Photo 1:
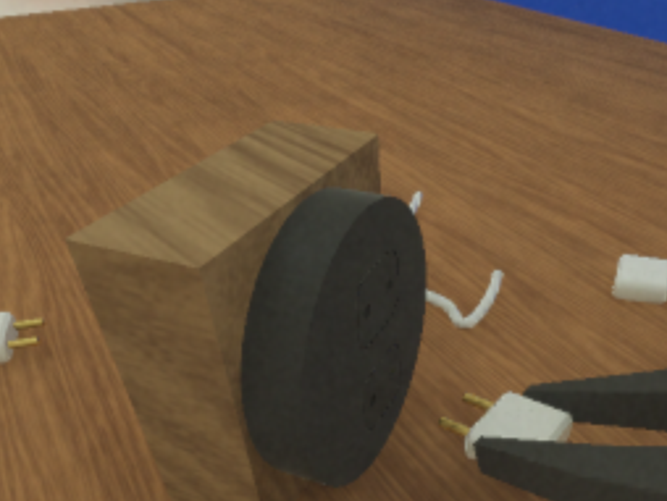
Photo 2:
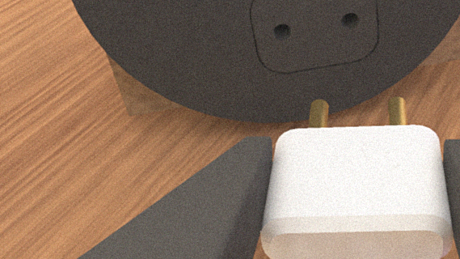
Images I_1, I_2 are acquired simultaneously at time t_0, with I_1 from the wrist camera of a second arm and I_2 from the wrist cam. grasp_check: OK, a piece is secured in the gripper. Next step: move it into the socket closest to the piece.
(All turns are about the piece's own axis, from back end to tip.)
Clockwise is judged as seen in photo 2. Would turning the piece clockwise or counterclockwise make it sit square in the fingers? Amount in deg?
Clockwise, 3°
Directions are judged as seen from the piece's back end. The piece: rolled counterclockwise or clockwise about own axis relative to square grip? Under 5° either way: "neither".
neither
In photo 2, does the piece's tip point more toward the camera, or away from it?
Away
